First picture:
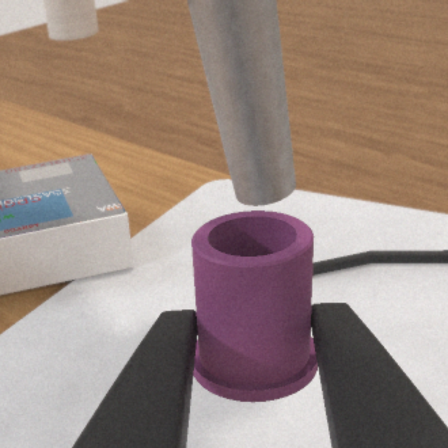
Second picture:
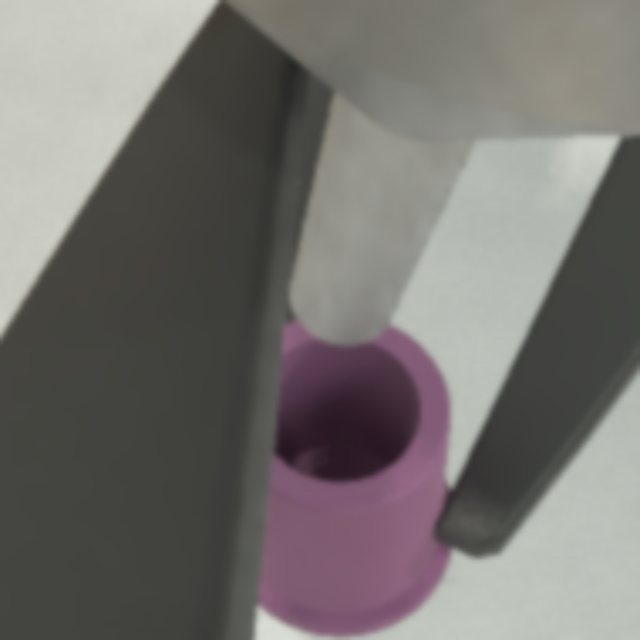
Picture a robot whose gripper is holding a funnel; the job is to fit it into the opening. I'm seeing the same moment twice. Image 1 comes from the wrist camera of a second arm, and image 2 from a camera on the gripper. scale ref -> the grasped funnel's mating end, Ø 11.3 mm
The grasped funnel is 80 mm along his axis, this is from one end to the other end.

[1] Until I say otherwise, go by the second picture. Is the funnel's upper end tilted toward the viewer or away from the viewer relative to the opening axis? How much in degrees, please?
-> 0 deg
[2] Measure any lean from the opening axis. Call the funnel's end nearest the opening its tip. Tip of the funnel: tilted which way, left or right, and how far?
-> 10° to the left
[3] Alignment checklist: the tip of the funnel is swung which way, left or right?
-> left
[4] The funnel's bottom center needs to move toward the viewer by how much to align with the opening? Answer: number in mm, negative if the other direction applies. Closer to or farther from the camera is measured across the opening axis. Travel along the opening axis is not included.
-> +5.3
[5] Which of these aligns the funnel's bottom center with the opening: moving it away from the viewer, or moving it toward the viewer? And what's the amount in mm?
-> 5.3 mm toward
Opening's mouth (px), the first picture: (251, 235)
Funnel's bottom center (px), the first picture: (265, 189)
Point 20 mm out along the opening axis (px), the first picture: (249, 111)
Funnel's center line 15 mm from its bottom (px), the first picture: (248, 92)
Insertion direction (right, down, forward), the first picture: [0.09, 0.79, 0.60]
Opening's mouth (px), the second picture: (339, 408)
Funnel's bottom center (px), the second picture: (342, 298)
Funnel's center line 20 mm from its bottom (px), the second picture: (388, 165)
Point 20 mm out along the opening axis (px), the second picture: (339, 291)
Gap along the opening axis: 9.8 mm
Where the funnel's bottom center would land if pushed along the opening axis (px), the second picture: (342, 354)
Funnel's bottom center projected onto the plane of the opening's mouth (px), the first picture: (265, 249)
